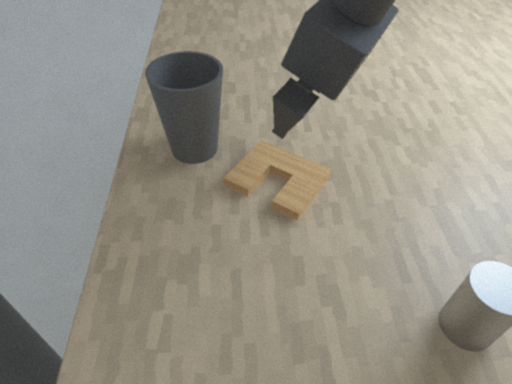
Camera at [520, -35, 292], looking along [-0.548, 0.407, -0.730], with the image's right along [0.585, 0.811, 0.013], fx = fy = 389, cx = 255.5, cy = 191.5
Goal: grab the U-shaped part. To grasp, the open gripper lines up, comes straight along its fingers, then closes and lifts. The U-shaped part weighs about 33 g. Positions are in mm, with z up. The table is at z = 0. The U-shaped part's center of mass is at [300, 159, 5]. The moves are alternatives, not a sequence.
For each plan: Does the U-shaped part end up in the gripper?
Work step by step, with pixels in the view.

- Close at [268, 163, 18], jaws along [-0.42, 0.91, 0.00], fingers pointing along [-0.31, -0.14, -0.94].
Open fingertips: [248, 168] and [280, 129]
Their height above the table: 18 mm
Way in: clear.
Between the pads: nothing. They close 6 mm short of it.
Answer: No.

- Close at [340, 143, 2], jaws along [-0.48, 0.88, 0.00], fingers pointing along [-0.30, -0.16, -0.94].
Open fingertips: [277, 234] and [305, 184]
Their height above the table: 2 mm
Way in: a finger hits the U-shaped part at [315, 179].
Answer: No.

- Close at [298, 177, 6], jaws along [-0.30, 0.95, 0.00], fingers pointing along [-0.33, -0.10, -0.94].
Open fingertips: [272, 186] and [309, 148]
Their height above the table: 6 mm
Way in: clear.
The fingers overlap it by 7 mm from their tips.
Width at the pads: 29 mm
Once gripped, the pads press on it head-on.
Weight: about 33 g
Center of mass: [279, 175]
The pads can hold that.
Answer: Yes.
